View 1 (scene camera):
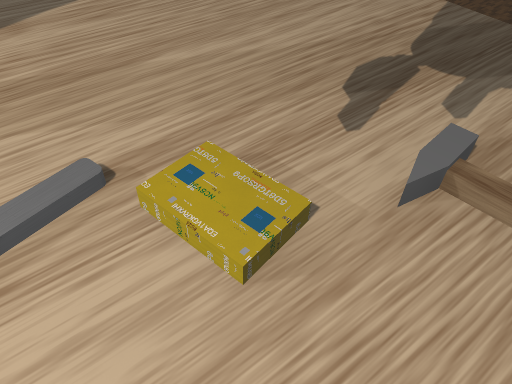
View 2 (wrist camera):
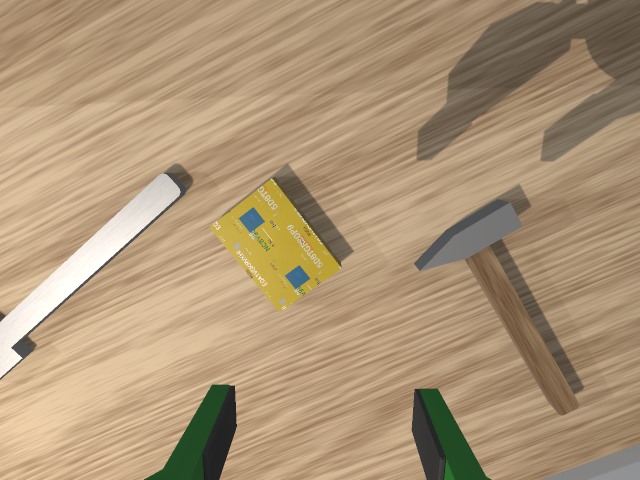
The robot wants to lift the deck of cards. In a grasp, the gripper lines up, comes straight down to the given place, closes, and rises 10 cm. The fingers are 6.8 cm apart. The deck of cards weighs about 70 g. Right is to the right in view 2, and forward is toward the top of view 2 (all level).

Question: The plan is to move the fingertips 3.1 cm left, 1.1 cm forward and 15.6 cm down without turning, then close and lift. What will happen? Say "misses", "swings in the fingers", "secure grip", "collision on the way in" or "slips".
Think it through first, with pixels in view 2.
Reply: Open fingertips: (242, 263) and (329, 265)
Their height above the table: 1.0 cm
Way in: a finger hits the deck of cards at (240, 264).
Answer: collision on the way in

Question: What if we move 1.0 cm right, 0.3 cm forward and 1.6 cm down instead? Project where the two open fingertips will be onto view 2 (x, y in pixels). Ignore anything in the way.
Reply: (268, 375) and (429, 378)

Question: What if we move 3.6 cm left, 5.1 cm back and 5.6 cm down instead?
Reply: (200, 420) and (321, 423)
